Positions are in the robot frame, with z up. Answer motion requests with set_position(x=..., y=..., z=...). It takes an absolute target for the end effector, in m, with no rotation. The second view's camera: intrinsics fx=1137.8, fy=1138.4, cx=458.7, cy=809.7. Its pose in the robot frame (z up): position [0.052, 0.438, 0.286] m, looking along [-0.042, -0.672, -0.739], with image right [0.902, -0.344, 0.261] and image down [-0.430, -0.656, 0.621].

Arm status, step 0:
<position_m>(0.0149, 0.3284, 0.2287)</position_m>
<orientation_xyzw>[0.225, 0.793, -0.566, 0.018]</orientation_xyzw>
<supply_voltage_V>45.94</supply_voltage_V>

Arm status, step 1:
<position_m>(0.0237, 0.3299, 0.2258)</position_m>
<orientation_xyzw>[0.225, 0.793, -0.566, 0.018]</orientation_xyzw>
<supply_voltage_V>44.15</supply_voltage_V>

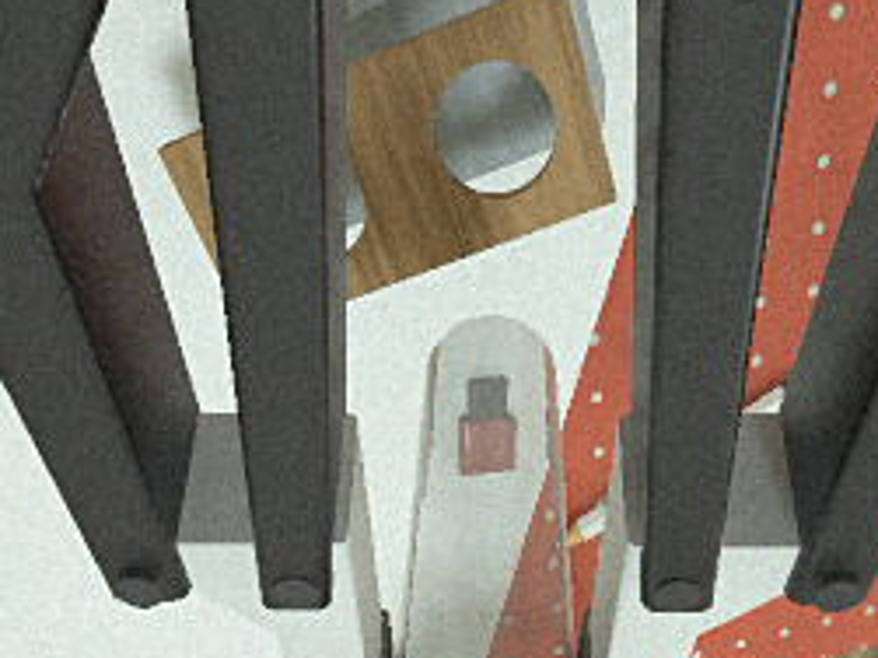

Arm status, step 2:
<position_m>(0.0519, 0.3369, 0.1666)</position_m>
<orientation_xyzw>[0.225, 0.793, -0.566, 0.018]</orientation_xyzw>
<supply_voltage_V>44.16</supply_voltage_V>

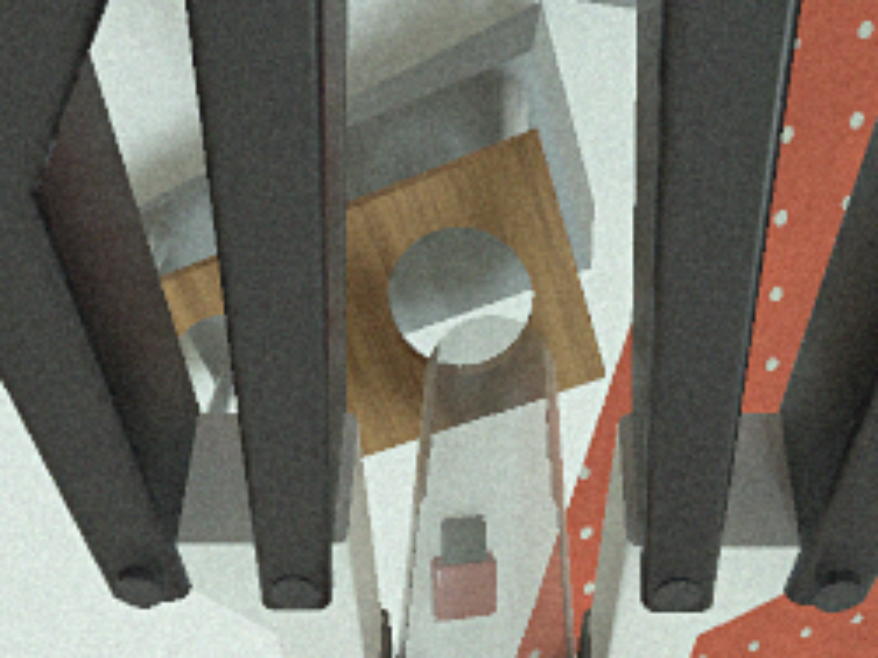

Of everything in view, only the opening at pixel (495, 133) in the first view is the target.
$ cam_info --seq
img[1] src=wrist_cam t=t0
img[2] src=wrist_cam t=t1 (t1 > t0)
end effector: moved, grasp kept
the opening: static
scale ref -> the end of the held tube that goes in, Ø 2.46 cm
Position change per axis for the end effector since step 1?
(0.0282, 0.0070, -0.0592)
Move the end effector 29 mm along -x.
set_position(x=0.0229, y=0.3369, z=0.1666)
